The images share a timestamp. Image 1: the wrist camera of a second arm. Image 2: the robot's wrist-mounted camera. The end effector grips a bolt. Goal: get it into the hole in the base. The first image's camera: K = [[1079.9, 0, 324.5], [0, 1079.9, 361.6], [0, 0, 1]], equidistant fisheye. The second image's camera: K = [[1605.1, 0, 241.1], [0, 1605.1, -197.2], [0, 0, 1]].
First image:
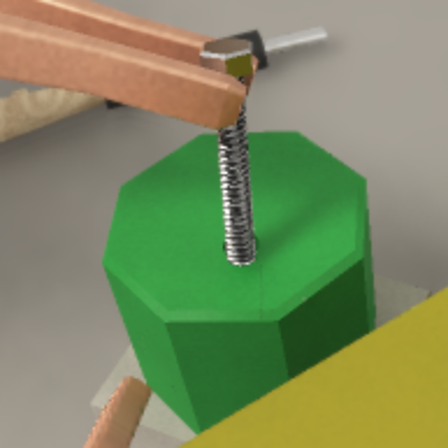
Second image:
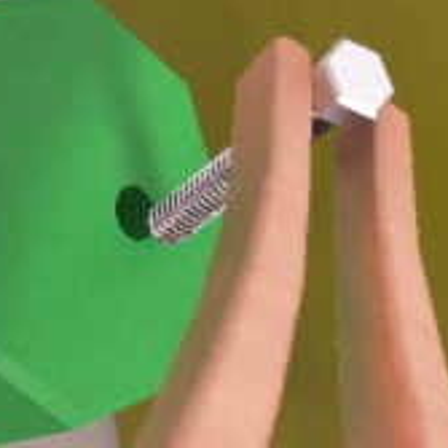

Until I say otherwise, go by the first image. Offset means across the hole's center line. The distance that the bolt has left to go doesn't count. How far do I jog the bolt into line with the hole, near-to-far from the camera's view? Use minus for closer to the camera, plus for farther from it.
+3.3 mm

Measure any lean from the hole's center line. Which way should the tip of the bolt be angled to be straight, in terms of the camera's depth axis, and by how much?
Away from the camera, 16°

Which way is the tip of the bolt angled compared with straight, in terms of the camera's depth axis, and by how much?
Toward the camera, 16°

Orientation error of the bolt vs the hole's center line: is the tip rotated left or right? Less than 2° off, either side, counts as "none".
left

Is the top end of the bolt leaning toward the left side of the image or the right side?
Right side
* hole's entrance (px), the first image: (241, 245)
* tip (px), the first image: (241, 259)
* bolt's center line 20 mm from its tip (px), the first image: (231, 124)
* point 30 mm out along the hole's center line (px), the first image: (206, 75)
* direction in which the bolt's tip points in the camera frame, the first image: [0.03, 0.80, 0.60]
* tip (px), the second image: (165, 226)
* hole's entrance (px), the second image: (135, 212)
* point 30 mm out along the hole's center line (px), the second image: (401, 133)
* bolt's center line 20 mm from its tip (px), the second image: (286, 132)
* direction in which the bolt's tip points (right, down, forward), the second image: [-0.54, 0.56, 0.63]
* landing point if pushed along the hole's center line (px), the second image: (160, 227)
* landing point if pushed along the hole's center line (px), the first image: (242, 262)
